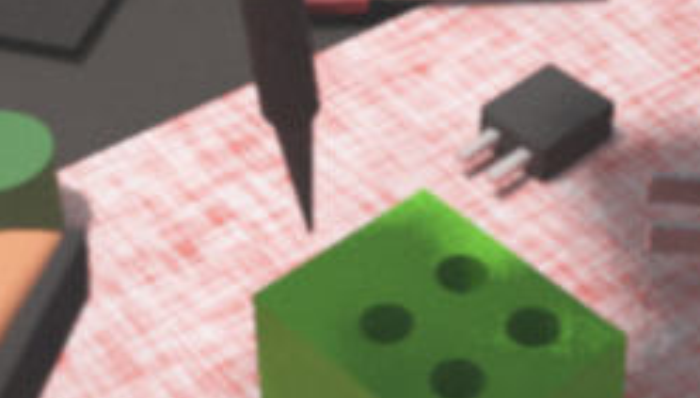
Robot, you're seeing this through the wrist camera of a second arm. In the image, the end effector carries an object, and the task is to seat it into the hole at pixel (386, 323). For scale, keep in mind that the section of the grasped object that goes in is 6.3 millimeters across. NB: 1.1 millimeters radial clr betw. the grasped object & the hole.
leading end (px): [310, 230]
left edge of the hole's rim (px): [357, 324]
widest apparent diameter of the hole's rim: 57 px
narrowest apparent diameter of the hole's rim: 41 px
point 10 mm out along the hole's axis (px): [385, 275]
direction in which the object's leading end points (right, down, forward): [0.04, 0.63, 0.78]
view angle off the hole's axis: 44°
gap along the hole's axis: 15 mm
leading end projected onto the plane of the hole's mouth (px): [314, 303]

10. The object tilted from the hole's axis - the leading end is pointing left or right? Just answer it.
right

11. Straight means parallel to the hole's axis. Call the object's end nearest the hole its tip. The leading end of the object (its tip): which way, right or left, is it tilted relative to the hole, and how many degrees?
Right, 3°

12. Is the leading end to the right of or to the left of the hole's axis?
left

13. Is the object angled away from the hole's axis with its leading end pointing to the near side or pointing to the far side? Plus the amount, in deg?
far side, 10°

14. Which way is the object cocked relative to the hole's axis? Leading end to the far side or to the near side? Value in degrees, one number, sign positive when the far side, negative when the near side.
10

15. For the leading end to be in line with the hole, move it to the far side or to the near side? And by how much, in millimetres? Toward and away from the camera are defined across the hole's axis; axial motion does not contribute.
near side, 5 mm

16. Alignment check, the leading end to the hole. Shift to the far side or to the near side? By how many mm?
near side, 5 mm
